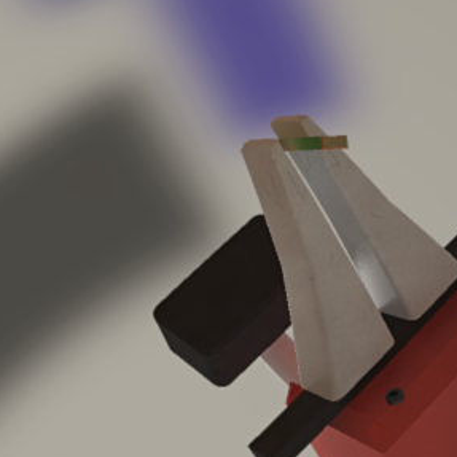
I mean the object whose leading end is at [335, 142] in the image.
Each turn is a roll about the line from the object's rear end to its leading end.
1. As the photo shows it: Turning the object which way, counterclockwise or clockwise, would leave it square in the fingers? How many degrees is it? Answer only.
31 degrees counterclockwise
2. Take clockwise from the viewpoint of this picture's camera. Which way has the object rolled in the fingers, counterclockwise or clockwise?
clockwise
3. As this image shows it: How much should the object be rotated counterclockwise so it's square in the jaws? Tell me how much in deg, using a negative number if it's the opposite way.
31
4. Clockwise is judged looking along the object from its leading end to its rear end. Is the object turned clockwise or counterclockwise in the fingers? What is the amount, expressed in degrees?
31 degrees clockwise
